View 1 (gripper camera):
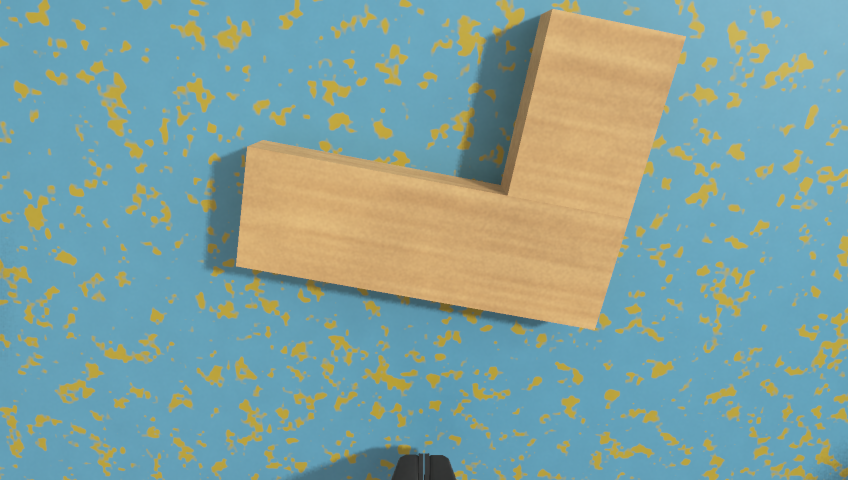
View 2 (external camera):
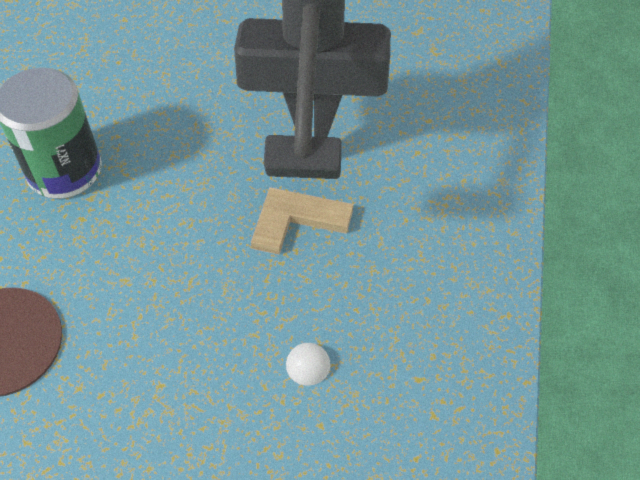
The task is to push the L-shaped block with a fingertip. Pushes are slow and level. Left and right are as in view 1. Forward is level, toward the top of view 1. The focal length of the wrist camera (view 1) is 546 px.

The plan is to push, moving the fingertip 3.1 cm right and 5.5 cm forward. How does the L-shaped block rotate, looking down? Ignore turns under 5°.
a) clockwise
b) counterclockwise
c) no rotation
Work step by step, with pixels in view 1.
The push goes from [423, 463] to [559, 263].
In view 1, it goes mostly up.
The center of mass is at [476, 200].
The push's line passes right of the center of mass.
Pushing up, right of the center of mass, turns it counterclockwise.
Answer: b

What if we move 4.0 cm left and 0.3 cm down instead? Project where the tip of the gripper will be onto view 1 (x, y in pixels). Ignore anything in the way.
[271, 455]
